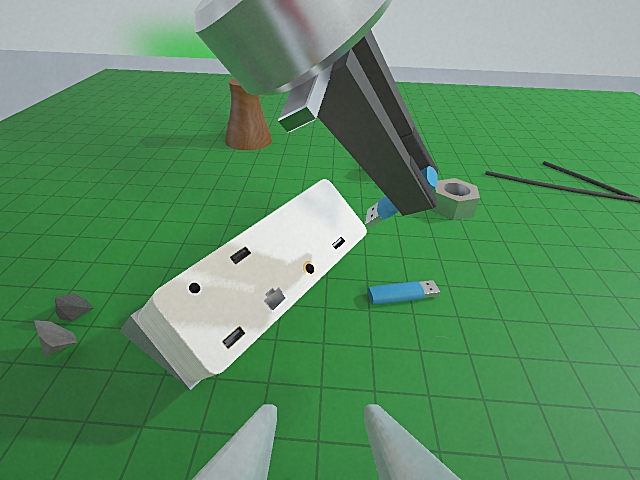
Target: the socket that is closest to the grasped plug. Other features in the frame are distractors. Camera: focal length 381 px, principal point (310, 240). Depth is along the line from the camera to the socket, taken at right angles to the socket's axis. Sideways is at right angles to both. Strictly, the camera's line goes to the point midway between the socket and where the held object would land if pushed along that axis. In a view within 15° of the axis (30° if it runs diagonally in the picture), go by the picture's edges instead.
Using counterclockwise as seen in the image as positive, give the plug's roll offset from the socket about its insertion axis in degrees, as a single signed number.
29
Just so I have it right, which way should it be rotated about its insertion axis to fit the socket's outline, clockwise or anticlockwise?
Clockwise
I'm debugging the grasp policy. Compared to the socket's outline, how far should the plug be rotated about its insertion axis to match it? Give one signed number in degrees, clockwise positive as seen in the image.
29°
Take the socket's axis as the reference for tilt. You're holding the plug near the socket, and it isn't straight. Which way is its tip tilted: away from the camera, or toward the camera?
toward
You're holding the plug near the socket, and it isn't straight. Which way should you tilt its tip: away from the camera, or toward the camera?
away
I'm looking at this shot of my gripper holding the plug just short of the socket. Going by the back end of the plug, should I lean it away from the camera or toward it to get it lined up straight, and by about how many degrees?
Toward the camera, 2°
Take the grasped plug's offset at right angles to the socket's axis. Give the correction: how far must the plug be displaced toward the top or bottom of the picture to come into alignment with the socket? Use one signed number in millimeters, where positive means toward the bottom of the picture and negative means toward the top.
+2.3 mm
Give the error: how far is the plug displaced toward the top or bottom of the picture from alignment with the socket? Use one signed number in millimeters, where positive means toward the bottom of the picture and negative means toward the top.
-2.3 mm
